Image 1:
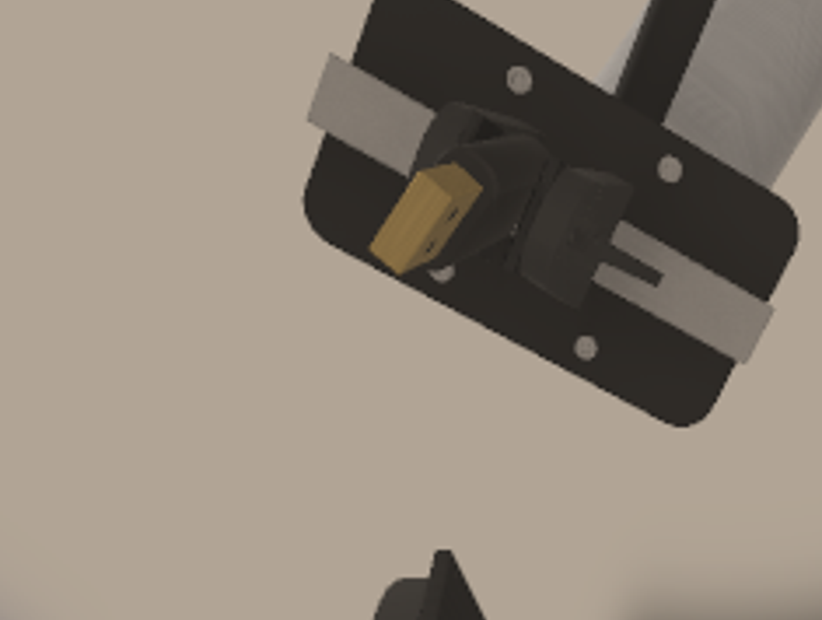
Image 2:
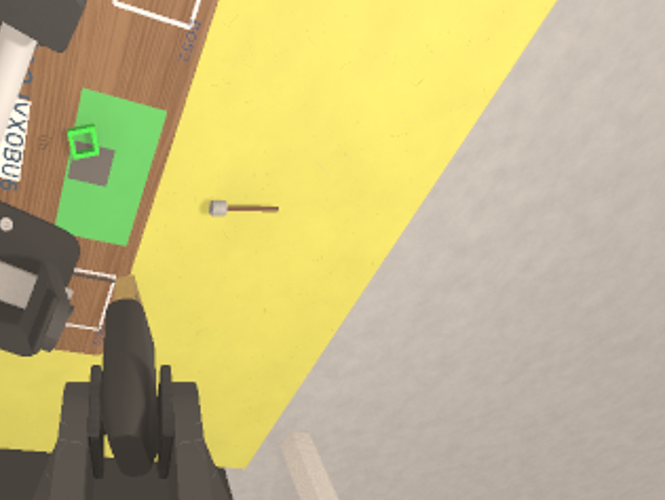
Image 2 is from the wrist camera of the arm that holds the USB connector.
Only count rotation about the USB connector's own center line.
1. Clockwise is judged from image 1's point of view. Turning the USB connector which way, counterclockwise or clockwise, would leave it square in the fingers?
Counterclockwise
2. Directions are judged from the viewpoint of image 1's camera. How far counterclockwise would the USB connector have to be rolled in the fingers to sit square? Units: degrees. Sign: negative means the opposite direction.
14.2
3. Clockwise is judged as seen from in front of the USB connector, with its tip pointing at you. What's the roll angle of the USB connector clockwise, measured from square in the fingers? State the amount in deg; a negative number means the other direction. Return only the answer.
14.2
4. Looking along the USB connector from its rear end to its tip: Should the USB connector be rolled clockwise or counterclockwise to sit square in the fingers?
Clockwise
